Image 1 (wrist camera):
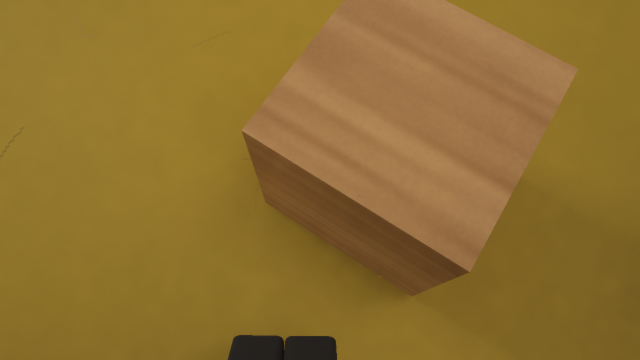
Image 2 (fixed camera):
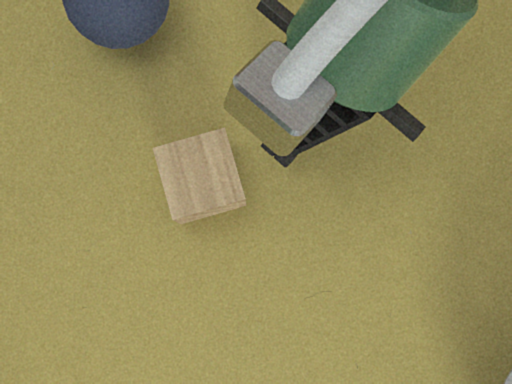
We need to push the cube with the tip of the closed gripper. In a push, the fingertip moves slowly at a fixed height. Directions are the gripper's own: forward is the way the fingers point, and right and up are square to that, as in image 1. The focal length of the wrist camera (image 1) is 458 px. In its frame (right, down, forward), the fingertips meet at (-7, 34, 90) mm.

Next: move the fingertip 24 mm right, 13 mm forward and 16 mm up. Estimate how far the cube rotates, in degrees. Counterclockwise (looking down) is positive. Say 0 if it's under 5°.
20
